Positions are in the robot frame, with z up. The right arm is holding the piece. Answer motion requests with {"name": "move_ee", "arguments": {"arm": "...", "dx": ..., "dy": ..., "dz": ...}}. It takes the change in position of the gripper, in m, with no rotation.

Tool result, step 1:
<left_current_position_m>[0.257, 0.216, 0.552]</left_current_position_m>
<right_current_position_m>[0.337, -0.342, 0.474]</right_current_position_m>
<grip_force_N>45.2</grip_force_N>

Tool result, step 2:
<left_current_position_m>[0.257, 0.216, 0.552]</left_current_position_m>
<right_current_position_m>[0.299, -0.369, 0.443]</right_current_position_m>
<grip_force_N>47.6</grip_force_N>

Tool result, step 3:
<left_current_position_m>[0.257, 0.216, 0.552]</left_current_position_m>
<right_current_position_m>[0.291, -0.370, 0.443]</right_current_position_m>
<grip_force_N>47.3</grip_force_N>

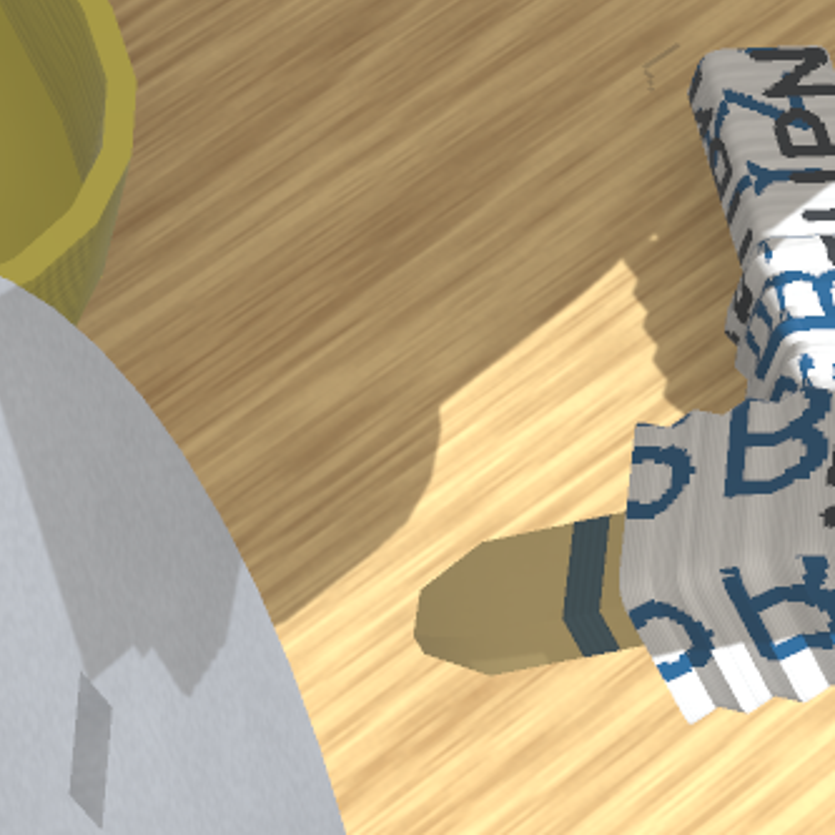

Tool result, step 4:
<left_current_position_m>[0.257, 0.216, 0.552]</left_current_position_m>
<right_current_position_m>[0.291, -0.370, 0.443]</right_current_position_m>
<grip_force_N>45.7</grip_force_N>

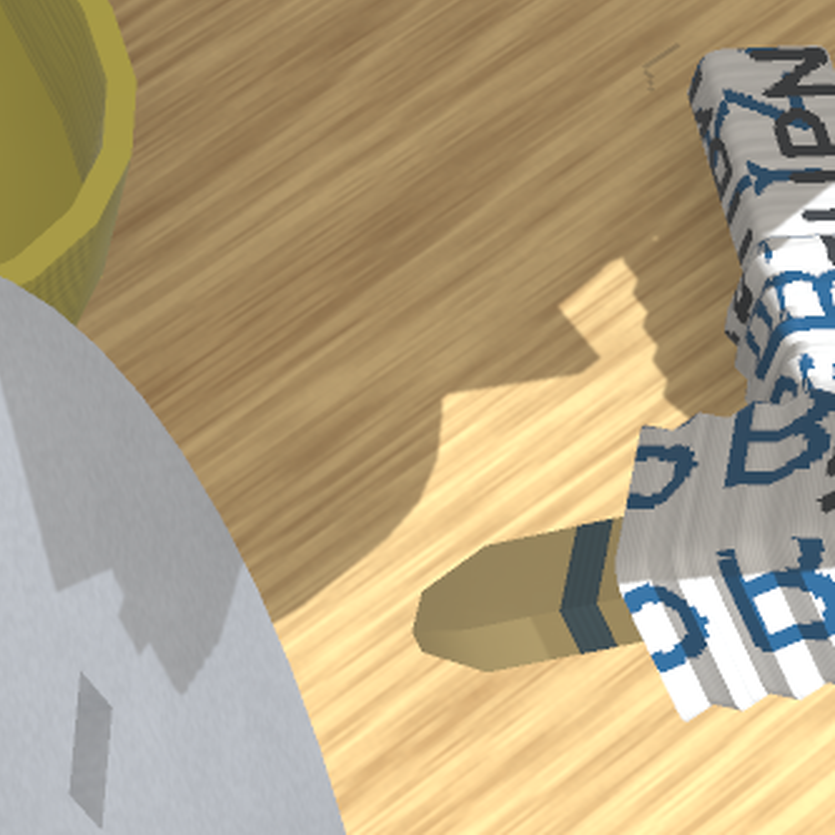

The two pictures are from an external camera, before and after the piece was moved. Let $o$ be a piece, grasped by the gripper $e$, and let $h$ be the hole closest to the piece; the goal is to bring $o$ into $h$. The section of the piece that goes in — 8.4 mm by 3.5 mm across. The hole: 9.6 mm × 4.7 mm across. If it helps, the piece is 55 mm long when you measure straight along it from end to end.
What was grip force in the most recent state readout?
45.7 N
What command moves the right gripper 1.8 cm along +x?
{"name": "move_ee", "arguments": {"arm": "right", "dx": 0.018, "dy": 0.000, "dz": 0.000}}
